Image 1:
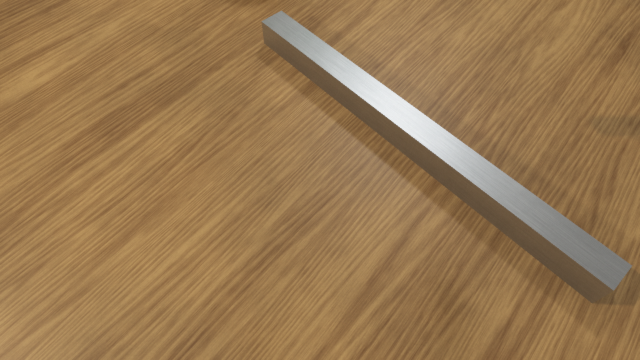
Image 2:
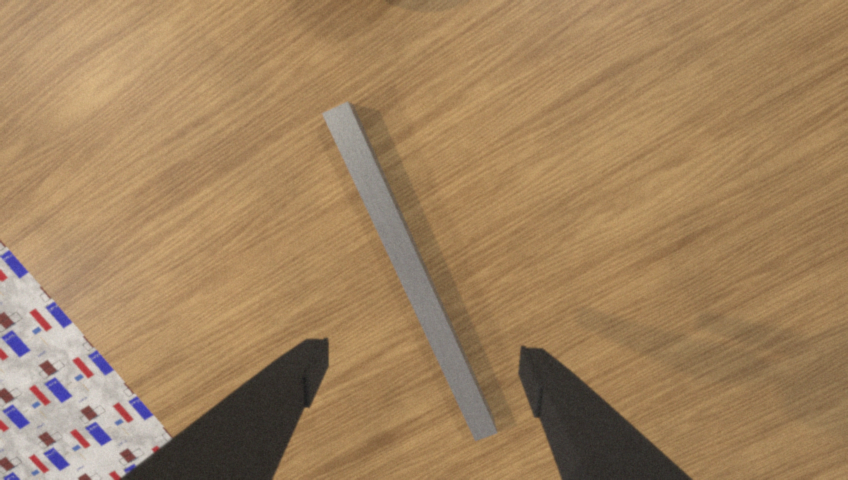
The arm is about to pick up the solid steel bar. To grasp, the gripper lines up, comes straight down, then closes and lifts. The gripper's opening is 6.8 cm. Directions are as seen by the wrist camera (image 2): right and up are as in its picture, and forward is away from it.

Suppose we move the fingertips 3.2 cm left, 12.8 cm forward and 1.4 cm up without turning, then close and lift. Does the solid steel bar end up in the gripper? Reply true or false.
false

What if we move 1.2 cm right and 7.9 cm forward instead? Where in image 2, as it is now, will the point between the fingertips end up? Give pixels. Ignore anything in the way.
(445, 315)

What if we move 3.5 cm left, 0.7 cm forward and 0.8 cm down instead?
(330, 372)

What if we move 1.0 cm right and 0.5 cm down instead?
(451, 368)

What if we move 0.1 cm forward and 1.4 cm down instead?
(423, 392)
